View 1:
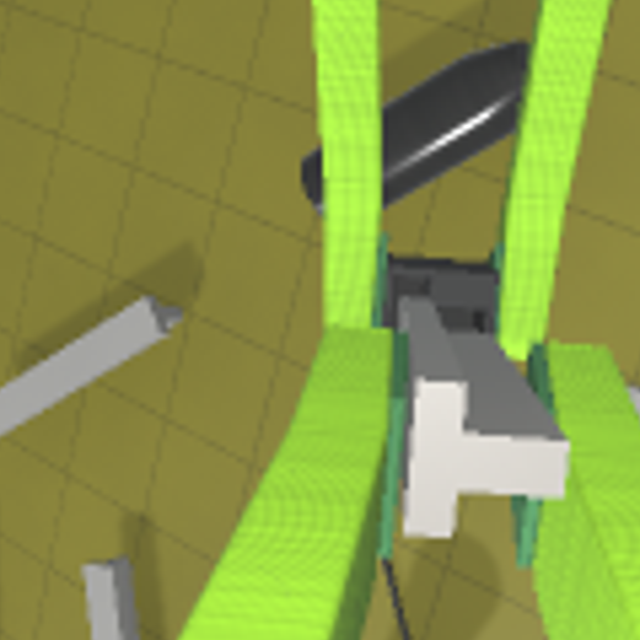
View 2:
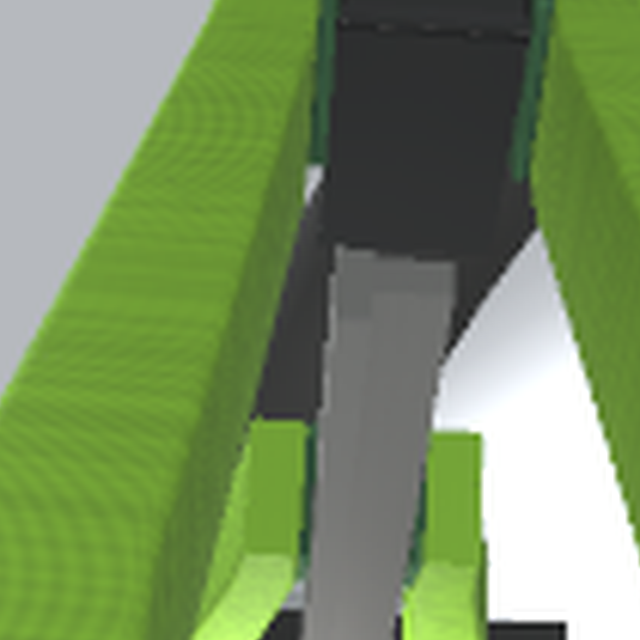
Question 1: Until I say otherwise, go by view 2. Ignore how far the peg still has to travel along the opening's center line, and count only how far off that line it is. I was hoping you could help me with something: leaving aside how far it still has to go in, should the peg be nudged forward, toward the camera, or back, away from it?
forward
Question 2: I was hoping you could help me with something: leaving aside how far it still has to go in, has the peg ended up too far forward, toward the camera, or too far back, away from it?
back
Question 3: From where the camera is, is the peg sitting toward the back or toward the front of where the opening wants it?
back
